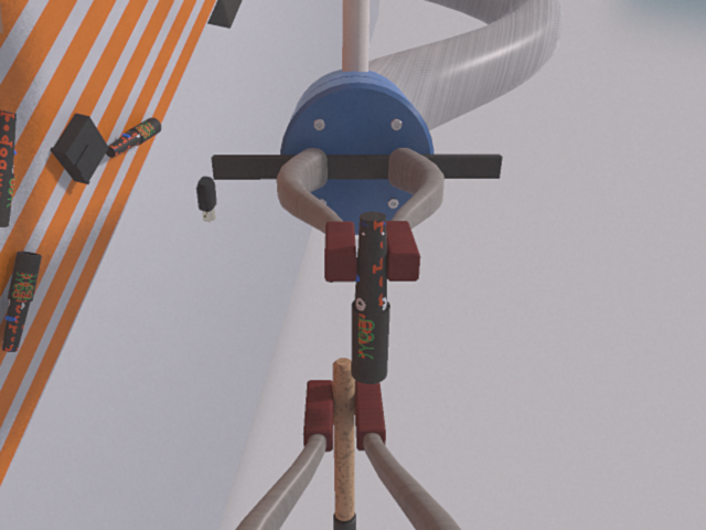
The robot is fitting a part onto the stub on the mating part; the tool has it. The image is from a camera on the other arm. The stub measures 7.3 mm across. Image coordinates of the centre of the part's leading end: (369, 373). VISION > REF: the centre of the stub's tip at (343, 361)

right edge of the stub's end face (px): (350, 361)
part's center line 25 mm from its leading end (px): (370, 303)
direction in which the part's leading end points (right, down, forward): [-0.01, 0.90, 0.44]
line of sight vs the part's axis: 52°
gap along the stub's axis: 0.6 mm
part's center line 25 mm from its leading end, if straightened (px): (370, 300)
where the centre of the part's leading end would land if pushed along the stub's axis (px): (369, 374)
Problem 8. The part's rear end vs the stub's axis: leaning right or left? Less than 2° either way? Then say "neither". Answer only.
neither
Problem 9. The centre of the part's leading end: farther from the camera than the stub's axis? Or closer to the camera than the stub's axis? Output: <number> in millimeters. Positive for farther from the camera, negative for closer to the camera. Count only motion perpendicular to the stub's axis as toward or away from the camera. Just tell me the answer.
-7.8
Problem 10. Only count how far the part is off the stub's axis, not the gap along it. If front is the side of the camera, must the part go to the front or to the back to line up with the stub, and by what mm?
To the back, 7.8 mm.
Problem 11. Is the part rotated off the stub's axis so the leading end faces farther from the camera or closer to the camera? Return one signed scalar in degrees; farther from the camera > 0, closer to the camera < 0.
5
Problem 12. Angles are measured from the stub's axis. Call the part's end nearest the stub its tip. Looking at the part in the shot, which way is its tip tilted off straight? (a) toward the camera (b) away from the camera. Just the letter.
b
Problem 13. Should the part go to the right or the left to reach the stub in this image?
The left
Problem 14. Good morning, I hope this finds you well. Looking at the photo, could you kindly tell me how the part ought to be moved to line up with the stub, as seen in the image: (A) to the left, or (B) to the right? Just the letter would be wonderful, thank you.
A
